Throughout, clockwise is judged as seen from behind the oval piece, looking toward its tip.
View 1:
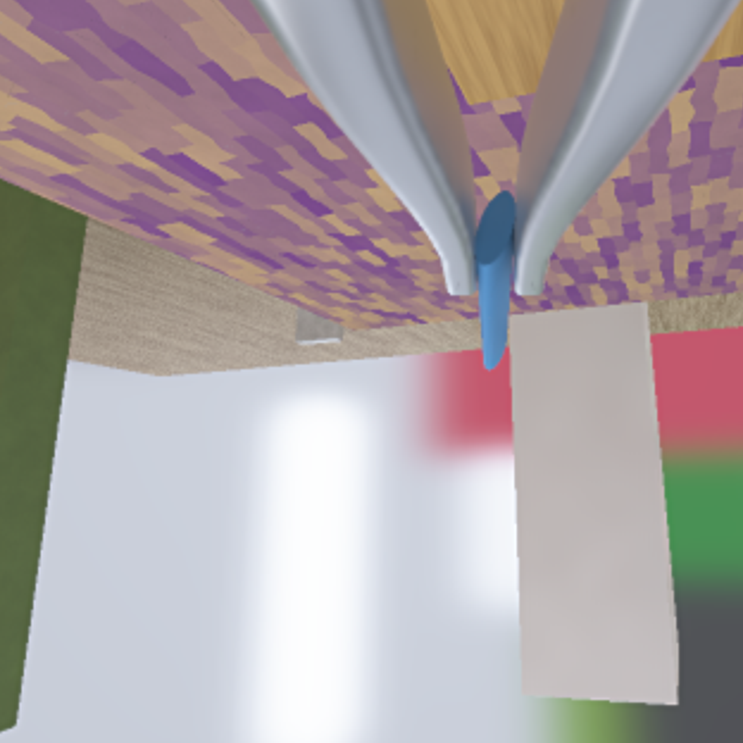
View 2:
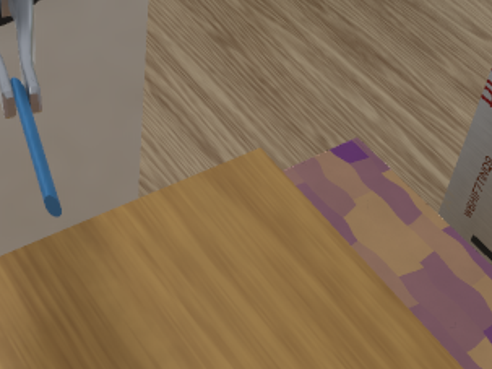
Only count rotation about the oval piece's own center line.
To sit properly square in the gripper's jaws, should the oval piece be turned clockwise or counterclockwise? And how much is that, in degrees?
Counterclockwise, 17 deg
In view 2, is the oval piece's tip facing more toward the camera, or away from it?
Toward
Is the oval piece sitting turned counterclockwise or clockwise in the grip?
Clockwise
